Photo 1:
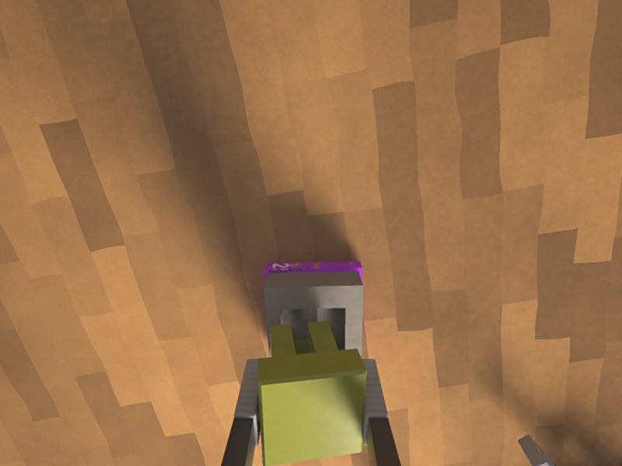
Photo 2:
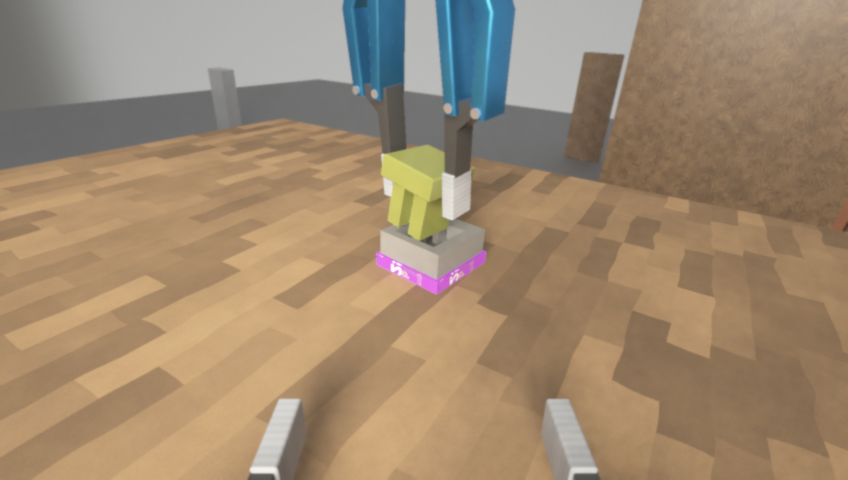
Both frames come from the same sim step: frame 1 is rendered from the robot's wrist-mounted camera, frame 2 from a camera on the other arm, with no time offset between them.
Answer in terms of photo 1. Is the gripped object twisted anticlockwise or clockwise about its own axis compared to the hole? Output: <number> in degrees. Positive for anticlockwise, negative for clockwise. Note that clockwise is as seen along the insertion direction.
-1.5
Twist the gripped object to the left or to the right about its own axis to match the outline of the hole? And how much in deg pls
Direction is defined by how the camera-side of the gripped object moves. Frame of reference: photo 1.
1.5° left
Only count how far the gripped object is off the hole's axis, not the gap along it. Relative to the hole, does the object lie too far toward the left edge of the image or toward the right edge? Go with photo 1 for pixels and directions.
It lies too far toward the left edge.
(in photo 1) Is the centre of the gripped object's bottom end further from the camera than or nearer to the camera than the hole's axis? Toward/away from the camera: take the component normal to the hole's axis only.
further
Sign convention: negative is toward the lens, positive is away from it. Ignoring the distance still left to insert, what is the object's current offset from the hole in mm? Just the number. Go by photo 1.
3.9
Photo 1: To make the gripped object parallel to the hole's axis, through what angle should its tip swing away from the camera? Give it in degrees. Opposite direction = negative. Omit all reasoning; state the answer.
-1.0
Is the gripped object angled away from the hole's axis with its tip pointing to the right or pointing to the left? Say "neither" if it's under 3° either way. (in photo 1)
left
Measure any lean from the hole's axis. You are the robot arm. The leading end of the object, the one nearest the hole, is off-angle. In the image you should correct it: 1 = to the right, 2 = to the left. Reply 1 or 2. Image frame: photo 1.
1
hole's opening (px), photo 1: [313, 336]
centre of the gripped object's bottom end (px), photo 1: [298, 346]
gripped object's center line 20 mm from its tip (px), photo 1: [305, 376]
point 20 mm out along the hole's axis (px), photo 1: [313, 365]
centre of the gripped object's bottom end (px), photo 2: [417, 225]
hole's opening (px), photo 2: [429, 230]
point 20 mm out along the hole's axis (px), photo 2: [431, 199]
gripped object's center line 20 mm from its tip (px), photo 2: [423, 196]
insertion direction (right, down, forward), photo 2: [-0.04, 0.89, 0.45]
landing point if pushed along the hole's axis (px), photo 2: [417, 229]
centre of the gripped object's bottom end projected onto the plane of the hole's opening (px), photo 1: [299, 343]
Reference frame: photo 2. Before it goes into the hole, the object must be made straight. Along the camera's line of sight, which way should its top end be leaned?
Away from the camera
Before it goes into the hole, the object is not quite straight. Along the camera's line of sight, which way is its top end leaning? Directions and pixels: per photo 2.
Toward the camera
